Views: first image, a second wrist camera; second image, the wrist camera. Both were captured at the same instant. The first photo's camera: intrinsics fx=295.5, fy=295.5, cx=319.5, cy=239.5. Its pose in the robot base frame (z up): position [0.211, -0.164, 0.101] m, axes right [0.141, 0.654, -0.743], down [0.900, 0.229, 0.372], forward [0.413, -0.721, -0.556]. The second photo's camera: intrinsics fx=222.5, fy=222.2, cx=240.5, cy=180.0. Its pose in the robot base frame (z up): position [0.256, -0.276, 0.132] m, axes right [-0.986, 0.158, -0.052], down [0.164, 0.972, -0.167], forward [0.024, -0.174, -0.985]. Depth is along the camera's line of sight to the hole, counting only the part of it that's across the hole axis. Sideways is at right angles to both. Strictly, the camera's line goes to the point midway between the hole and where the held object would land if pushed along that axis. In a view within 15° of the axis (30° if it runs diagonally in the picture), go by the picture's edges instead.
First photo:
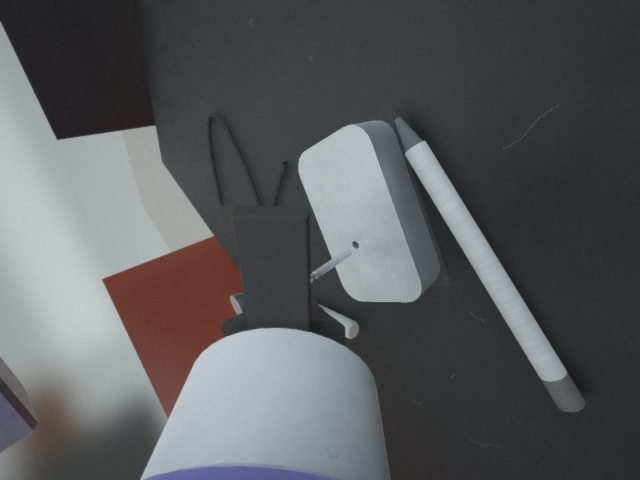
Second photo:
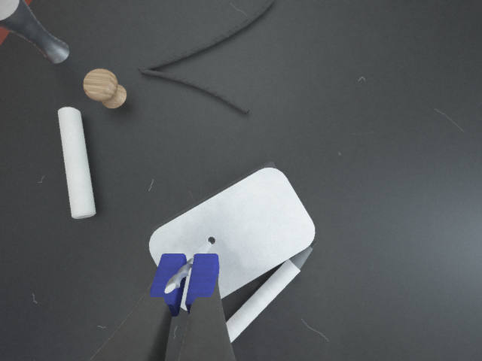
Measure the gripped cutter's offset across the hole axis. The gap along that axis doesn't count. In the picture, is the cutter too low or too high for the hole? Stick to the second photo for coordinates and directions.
It's too low in the picture.
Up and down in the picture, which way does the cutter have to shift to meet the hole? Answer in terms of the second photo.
Up
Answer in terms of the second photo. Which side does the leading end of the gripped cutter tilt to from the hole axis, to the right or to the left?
right
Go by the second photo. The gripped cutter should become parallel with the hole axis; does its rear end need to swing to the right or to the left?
right
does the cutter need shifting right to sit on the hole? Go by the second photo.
yes
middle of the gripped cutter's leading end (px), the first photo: [349, 252]
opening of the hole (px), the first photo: [355, 245]
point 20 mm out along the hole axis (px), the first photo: [331, 259]
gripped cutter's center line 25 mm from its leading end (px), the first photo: [316, 273]
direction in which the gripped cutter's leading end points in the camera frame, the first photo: [0.68, -0.39, 0.62]
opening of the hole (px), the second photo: [211, 240]
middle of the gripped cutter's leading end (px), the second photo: [208, 245]
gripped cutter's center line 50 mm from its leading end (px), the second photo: [180, 276]
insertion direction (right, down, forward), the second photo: [0.00, 0.07, 1.00]
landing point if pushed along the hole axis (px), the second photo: [209, 242]
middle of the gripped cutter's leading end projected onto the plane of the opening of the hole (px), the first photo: [356, 247]
